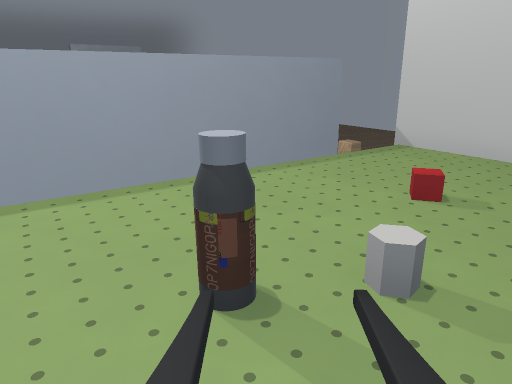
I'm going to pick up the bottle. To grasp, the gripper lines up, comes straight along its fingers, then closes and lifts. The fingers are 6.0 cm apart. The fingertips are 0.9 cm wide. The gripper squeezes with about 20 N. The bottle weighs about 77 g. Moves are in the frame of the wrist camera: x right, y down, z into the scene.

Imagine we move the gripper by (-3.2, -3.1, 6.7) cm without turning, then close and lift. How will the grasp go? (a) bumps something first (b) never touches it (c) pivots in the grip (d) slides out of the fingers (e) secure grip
e

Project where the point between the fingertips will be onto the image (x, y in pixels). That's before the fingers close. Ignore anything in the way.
(222, 214)

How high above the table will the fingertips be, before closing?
6.0 cm
